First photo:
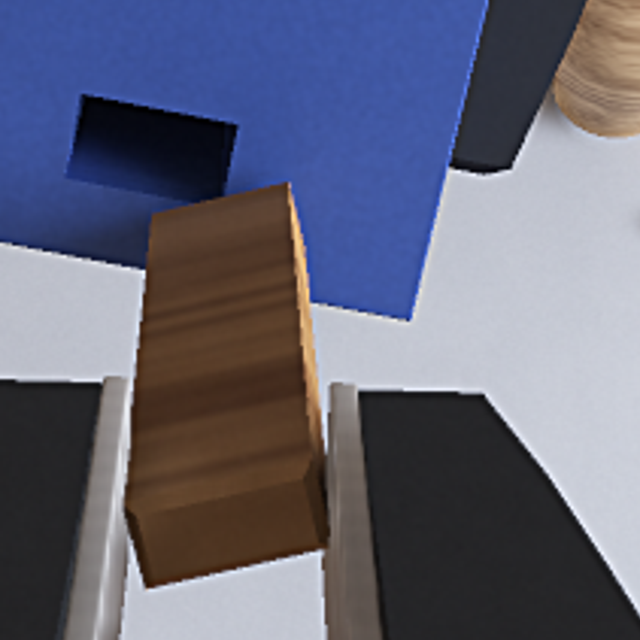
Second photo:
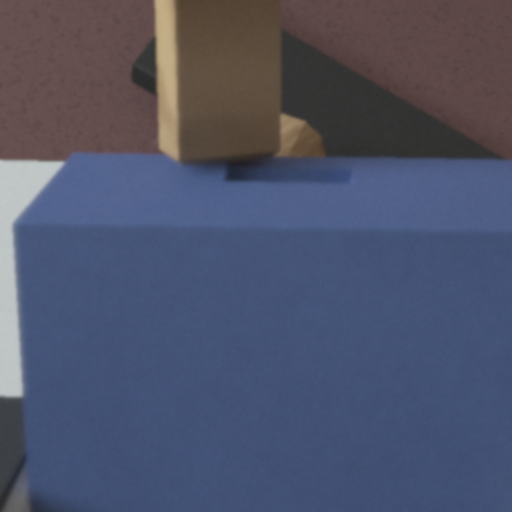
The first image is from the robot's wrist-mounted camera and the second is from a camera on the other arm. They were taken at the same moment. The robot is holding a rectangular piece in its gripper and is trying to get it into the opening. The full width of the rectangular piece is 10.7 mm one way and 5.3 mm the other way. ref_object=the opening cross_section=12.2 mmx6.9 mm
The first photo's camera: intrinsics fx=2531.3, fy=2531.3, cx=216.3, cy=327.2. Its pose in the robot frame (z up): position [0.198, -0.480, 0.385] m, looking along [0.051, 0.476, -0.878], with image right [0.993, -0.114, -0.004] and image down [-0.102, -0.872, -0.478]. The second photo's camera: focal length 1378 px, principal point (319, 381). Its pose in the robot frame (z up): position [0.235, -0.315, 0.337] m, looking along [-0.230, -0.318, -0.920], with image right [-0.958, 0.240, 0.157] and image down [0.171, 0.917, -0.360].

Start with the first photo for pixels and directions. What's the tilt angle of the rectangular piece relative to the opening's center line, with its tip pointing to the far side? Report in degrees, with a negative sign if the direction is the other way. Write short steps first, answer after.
If it were straight, the rectangular piece would be seen about 18° from end-on
It's seen about 16° from end-on
Its back end leans 18 - 16 = 2° to the near side, so its tip points to the far side
Answer: 2
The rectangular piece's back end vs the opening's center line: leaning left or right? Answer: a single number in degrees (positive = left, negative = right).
0
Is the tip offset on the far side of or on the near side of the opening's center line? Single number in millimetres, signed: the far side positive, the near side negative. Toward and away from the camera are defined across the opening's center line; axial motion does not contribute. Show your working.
The first photo: tip at (228, 227), opening at (151, 151)
The second photo: tip at (220, 157), opening at (289, 175)
Let g be the gap along the axis, d the offset away from the first photo's camera, and s the offset to the right in the first photo
s ≈ 6.4 mm
In the first photo it looks 5.0 mm out along the axis: 0.28 g + 0.96 d - 0.06 s = 5.0
In the second photo it looks 1.7 mm out along the axis: 0.98 g + 0.2 d - 0.02 s = 1.7
Solving: g = 0.8 mm, d = 5.4 mm
Answer: 5.4
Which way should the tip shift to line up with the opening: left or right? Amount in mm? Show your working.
Tip at (228, 227), opening at (151, 151)
Gap along the axis ≈ 0.7 mm
Pushed straight in, it lands at (228, 224)
Its miss has a component of 83.0 px right
Scale that way ≈ 13.02 px/mm
Offset = 83.0 / 13.02 = 6.4 mm
Answer: Left, 6.4 mm
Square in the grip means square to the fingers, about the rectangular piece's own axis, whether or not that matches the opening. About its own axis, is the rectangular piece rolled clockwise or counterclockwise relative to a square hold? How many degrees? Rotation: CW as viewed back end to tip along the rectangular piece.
Counterclockwise, 15°
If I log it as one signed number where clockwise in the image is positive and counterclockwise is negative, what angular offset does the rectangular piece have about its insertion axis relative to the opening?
-25°
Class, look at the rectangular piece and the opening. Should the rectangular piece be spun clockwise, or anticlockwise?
clockwise
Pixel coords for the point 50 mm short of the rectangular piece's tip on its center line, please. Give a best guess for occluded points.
(228, 462)
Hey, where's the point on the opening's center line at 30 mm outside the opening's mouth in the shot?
(133, 281)
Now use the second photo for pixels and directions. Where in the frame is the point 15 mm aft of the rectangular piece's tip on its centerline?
(218, 1)
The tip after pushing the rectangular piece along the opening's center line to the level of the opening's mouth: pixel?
(220, 164)
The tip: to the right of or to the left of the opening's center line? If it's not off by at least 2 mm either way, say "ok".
Left
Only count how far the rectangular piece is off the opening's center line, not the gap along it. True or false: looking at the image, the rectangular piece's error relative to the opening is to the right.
False
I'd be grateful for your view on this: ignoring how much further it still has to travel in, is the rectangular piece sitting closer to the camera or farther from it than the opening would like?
farther
